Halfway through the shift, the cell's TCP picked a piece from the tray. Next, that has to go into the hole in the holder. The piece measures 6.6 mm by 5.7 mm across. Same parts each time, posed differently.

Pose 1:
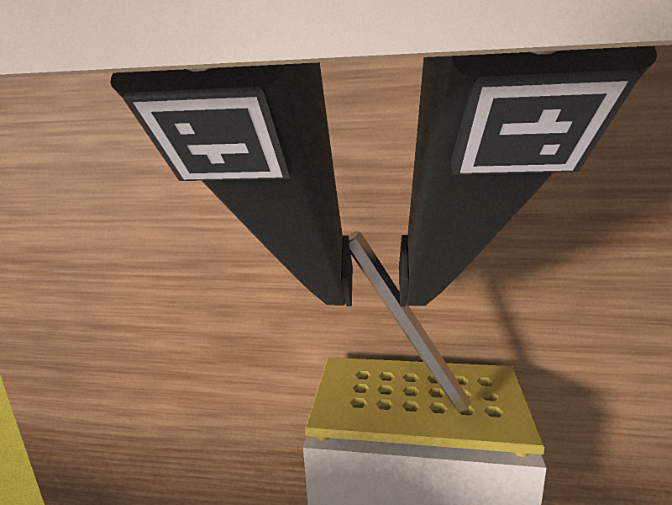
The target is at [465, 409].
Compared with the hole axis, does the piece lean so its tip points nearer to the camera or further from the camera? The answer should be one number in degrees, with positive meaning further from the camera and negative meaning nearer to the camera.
13.6
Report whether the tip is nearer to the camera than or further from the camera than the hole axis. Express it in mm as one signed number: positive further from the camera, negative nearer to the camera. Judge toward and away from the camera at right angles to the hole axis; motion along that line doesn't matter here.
-3.9

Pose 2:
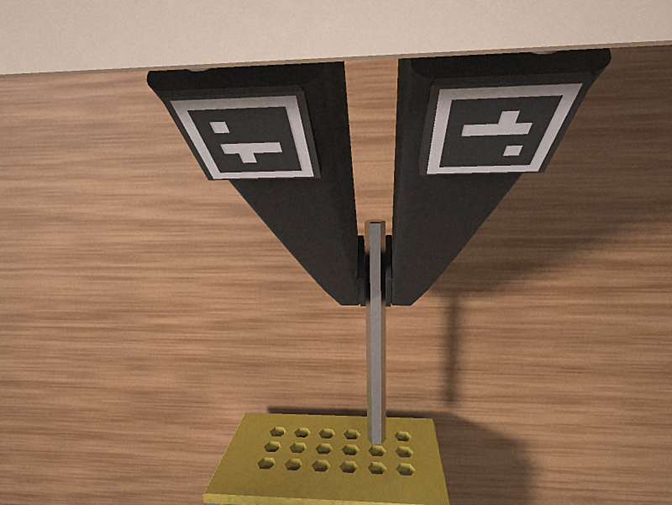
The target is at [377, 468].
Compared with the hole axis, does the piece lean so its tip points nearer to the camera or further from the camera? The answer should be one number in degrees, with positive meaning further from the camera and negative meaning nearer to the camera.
0.0
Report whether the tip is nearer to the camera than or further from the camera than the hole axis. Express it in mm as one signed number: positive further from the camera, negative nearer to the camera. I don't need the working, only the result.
0.0

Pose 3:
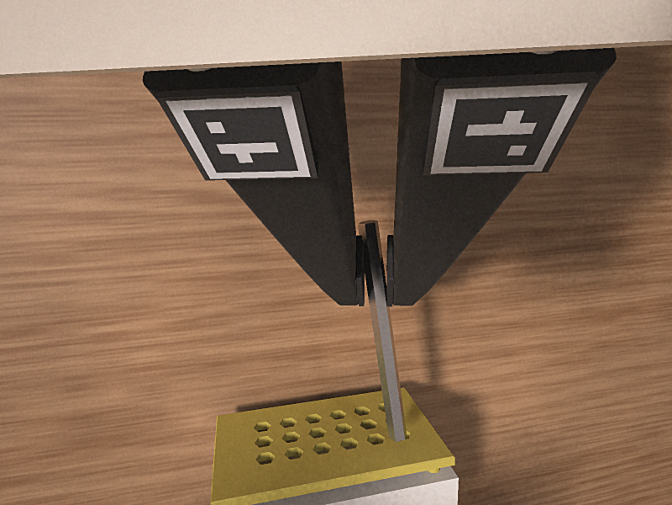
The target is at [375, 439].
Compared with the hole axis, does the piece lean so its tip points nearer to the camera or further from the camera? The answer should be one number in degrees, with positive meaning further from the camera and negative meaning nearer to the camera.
2.1
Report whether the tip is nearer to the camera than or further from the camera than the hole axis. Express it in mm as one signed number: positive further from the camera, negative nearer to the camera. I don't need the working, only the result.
-4.6

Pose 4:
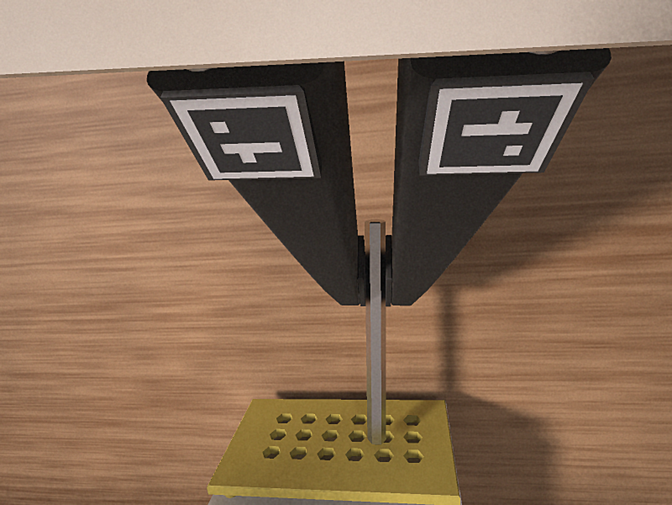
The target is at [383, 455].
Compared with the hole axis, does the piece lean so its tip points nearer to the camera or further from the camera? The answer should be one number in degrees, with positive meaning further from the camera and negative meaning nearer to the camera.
-4.1
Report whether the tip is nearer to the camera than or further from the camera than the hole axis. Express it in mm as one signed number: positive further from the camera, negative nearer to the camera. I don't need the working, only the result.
3.9

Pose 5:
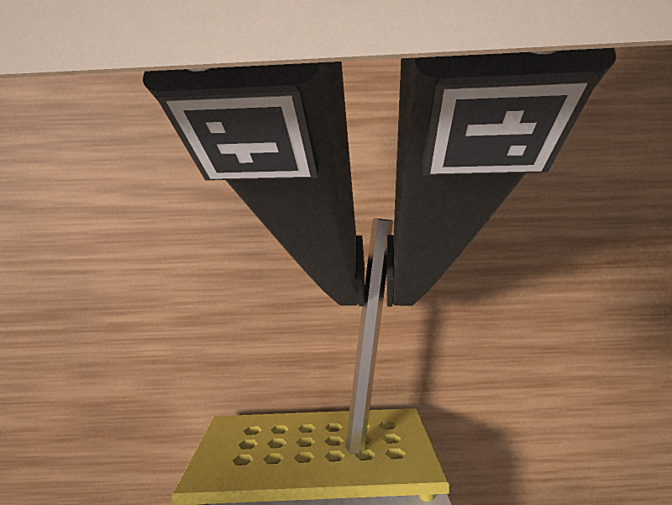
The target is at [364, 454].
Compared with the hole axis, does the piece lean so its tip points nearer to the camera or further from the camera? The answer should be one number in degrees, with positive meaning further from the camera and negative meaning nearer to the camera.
-0.6
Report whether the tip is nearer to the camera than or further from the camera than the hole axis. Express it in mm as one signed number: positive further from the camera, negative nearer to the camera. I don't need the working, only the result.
2.3

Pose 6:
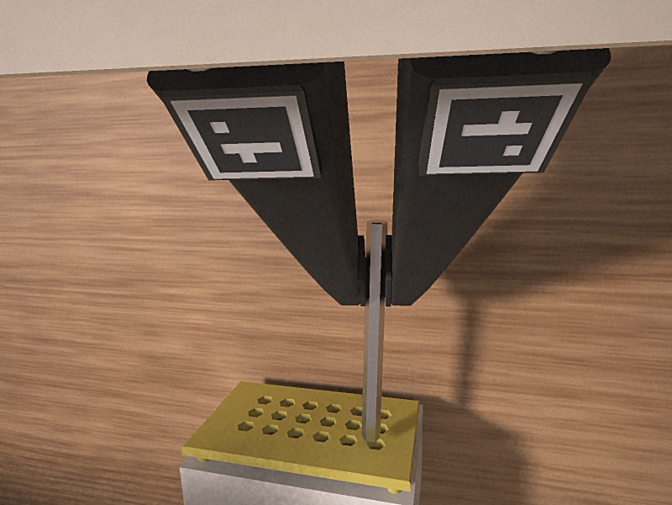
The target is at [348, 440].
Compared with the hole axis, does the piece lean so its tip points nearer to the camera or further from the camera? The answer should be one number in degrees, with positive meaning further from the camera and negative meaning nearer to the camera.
1.5
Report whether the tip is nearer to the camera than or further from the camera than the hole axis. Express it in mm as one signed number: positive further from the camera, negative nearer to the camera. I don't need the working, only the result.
-2.2

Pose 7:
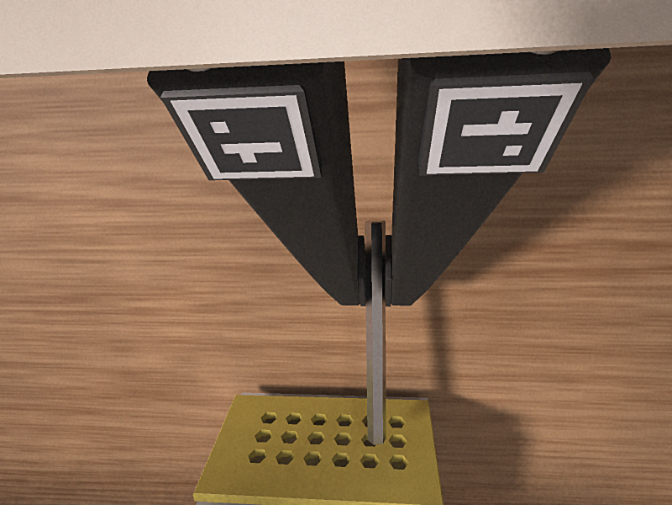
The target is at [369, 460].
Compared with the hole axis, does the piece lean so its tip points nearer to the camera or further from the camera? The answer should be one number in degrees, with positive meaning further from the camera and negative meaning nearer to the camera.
-10.6
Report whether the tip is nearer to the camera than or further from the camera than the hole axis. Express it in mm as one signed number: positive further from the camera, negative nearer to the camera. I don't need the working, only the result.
3.4
